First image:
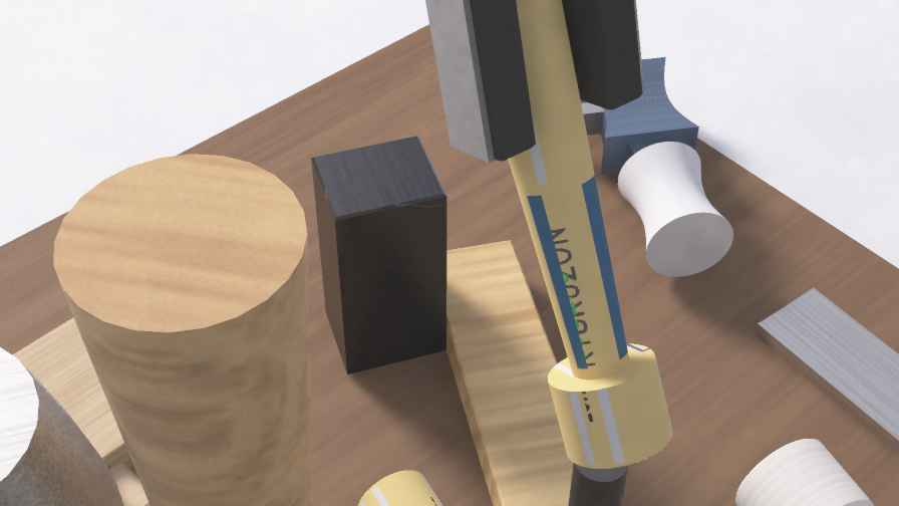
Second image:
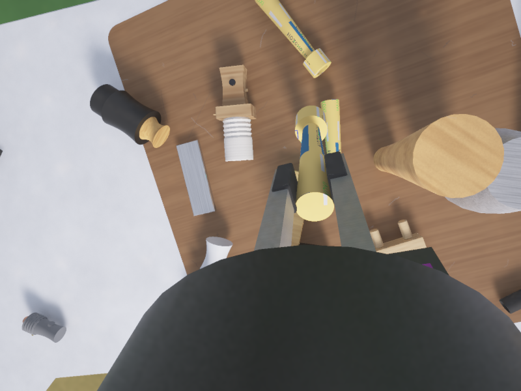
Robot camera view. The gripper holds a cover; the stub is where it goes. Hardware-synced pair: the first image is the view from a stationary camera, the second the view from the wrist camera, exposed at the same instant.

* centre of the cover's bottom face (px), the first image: [619, 443]
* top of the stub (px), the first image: [601, 459]
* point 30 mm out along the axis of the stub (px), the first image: [616, 353]
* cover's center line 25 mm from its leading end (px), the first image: [587, 309]
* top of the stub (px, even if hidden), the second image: [308, 134]
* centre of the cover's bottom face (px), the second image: [310, 119]
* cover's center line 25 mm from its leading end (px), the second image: [311, 139]
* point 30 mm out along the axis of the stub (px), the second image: [306, 129]
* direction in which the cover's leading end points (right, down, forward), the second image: [0.10, -0.62, 0.78]
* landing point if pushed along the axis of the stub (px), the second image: [311, 122]
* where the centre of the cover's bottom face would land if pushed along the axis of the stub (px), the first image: [611, 493]

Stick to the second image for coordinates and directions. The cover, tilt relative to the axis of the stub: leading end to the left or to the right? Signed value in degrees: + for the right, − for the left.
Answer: -3

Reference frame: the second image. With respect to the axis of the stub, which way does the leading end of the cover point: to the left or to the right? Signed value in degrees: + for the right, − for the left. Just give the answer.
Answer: -3

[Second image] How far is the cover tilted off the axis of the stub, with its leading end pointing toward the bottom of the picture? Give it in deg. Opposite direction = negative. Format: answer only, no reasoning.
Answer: -32

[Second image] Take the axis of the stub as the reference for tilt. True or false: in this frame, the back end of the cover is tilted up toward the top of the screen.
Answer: False

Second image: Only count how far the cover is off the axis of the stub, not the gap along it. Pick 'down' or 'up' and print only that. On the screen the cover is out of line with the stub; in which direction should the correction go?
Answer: down

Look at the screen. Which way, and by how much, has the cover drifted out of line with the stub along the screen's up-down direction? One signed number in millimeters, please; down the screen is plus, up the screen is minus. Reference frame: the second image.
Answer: -7 mm
